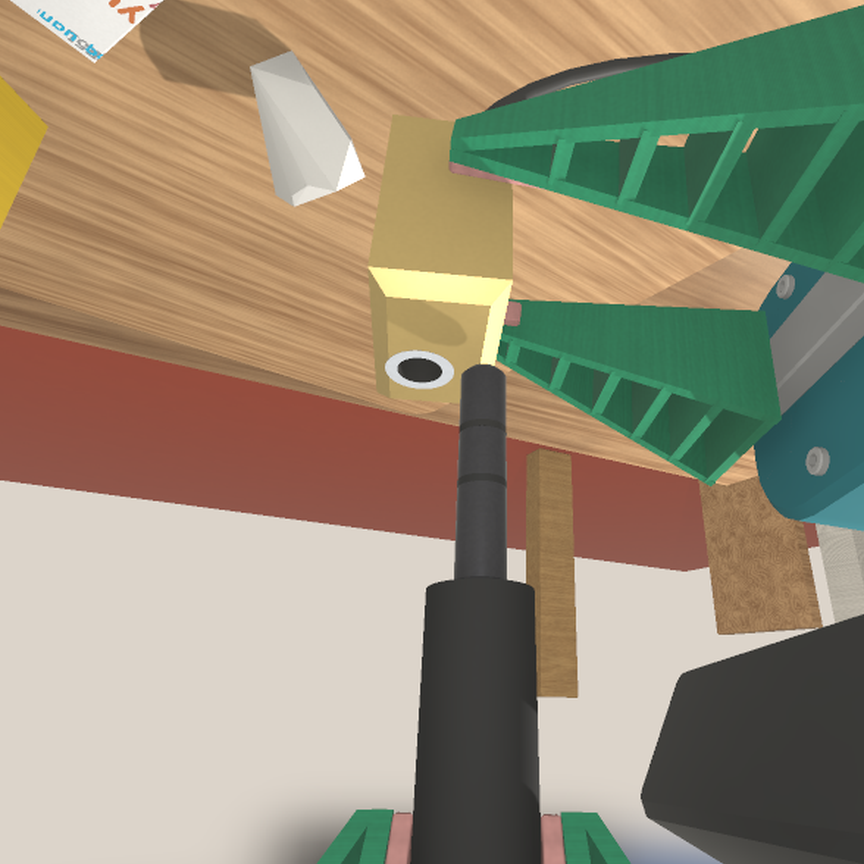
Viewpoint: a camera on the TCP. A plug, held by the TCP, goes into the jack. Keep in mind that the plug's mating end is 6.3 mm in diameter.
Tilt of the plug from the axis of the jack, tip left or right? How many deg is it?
1 degree left

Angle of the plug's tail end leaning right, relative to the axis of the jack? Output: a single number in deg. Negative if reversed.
1

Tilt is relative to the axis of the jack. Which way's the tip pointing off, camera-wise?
Toward the camera.

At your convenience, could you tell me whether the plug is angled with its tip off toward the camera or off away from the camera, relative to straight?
Toward

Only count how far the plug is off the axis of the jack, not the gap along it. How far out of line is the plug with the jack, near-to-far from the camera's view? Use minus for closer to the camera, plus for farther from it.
-5.1 mm

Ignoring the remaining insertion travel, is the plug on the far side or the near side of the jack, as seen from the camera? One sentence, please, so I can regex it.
It is on the near side.

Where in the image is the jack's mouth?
(419, 370)

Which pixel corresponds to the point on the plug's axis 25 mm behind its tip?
(480, 548)

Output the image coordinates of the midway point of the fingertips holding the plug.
(477, 825)

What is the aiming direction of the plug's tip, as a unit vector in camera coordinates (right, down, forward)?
[0.00, -0.87, 0.49]

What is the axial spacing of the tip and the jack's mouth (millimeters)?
2.9

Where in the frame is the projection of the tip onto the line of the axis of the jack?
(418, 387)

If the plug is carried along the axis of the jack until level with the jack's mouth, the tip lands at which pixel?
(484, 354)
